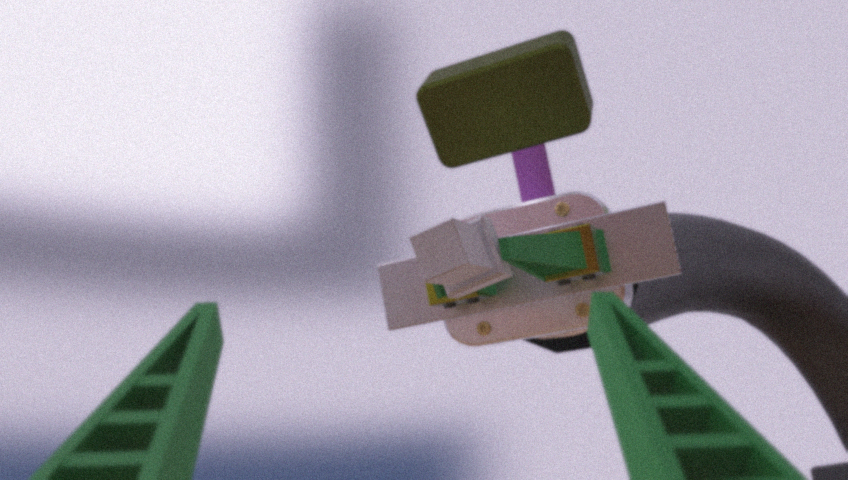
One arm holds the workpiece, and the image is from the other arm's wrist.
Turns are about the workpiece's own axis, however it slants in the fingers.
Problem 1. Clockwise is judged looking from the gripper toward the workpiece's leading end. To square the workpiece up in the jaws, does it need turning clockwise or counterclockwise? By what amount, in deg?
10° counterclockwise
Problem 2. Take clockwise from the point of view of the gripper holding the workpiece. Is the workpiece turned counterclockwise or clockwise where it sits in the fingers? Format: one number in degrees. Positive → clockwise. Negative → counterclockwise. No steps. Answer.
10
